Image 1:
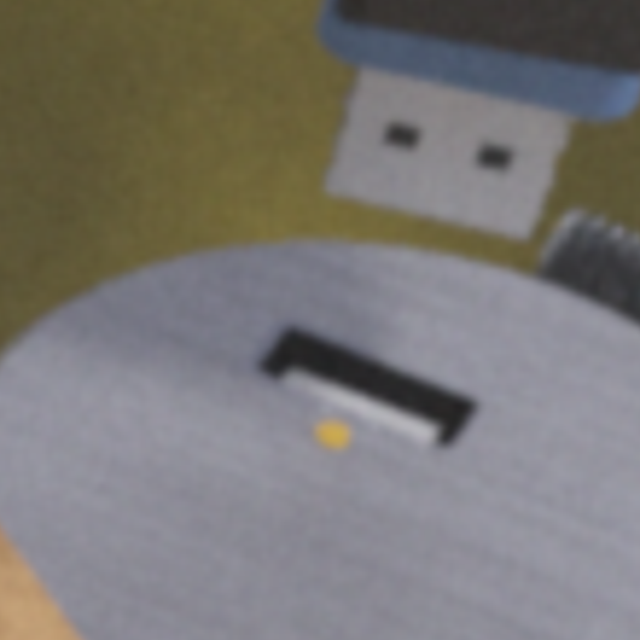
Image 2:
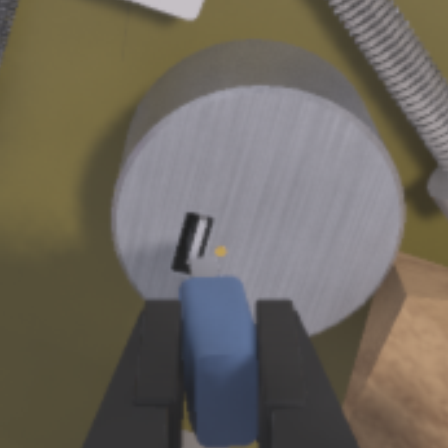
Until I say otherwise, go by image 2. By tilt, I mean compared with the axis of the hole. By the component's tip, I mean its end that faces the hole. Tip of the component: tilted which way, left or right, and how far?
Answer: 5.8° to the left
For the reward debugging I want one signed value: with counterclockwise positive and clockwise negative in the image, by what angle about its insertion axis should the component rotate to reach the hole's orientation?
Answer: -15.3°
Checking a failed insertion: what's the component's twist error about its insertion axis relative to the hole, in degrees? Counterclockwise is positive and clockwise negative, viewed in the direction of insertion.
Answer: 15.3°
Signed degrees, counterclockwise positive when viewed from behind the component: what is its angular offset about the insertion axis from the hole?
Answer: +15.3
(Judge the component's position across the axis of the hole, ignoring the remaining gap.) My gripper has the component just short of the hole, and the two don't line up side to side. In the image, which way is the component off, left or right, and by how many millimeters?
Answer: Right, 2.2 mm
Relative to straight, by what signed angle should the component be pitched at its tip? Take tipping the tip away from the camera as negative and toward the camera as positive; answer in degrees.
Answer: +2.0°
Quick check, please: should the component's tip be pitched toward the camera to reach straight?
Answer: Yes
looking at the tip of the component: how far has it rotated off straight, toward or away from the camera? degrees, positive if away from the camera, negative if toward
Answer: +2.0°
